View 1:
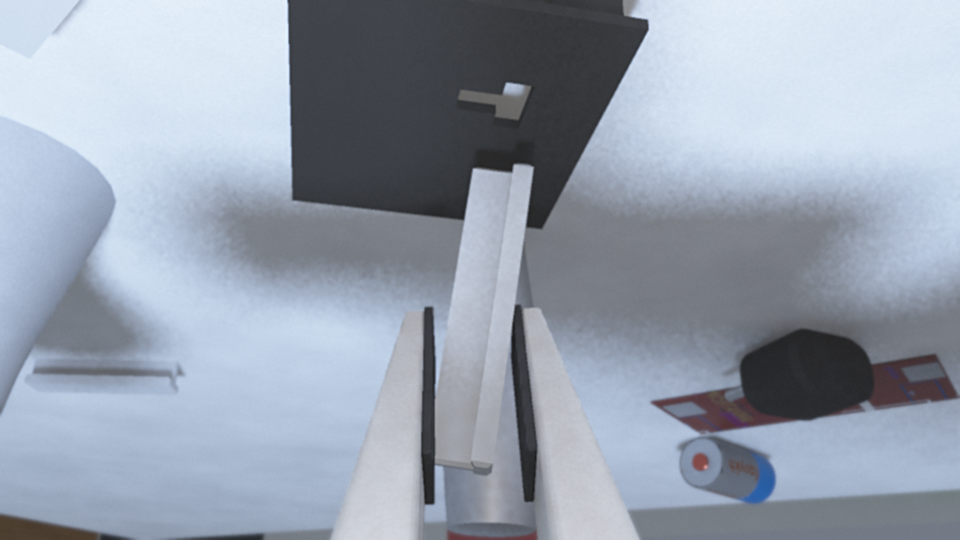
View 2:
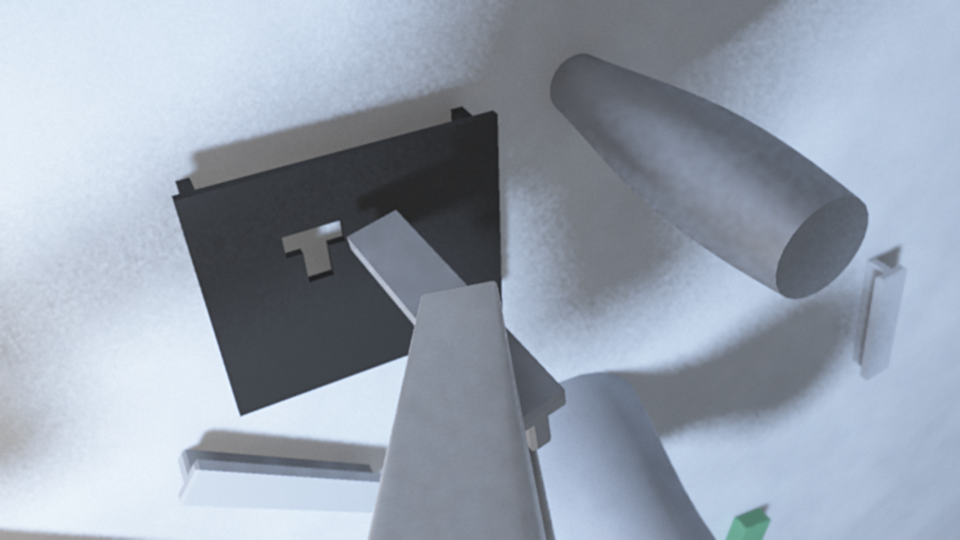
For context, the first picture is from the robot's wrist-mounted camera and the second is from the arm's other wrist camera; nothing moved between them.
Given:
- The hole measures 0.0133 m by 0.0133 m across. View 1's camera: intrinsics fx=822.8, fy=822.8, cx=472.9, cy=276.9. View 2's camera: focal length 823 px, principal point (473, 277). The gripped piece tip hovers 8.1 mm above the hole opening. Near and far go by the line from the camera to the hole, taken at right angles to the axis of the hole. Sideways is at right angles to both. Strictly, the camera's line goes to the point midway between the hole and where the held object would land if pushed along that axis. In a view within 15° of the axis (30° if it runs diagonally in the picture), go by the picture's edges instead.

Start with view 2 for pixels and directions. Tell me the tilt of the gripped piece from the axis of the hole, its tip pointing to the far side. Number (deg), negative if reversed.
-8
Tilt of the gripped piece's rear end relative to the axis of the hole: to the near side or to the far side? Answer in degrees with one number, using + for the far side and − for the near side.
8
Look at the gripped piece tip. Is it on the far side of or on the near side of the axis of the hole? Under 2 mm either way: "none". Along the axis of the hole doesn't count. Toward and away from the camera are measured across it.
none
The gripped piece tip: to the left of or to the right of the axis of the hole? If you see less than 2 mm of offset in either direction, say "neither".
Right
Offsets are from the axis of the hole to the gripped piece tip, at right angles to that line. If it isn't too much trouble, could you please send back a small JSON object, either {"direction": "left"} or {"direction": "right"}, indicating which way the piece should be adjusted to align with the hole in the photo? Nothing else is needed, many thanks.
{"direction": "left"}
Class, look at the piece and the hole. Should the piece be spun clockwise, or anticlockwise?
clockwise
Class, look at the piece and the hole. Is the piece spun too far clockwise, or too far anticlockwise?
anticlockwise
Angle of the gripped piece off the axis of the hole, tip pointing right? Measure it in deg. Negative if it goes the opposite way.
-4
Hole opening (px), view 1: (492, 104)
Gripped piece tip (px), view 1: (502, 173)
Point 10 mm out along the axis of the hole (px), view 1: (491, 147)
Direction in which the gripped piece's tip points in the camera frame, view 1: [0.15, -0.93, 0.35]
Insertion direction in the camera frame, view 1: [0.03, -0.90, 0.44]
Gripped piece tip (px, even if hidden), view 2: (376, 240)
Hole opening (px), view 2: (317, 254)
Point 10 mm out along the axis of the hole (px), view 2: (332, 278)
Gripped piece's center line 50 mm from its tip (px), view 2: (513, 397)
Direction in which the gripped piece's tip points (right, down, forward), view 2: [-0.55, -0.57, 0.61]
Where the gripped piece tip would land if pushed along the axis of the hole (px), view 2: (362, 222)
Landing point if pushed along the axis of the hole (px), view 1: (503, 140)
